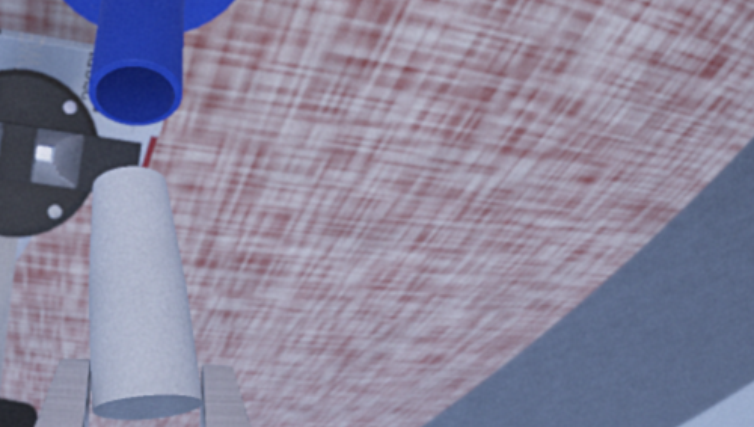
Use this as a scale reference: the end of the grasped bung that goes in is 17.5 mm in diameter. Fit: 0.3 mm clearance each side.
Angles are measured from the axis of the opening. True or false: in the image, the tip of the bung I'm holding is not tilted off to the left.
False

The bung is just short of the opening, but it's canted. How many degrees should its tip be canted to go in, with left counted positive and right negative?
-7.0°

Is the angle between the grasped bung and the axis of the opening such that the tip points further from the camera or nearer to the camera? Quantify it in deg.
6.3° nearer

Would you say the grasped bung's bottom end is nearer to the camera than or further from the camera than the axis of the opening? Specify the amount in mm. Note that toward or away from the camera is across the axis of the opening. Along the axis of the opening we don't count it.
5.8 mm nearer
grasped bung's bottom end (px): (129, 186)
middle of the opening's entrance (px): (135, 95)
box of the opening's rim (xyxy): [95, 66, 174, 121]
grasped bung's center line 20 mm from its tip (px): (136, 282)
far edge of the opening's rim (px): (132, 121)
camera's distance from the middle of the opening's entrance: 16.3 cm
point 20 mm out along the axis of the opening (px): (129, 163)
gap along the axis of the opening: 30.3 mm
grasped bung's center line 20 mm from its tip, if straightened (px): (123, 276)
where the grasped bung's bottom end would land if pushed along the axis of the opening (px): (138, 77)
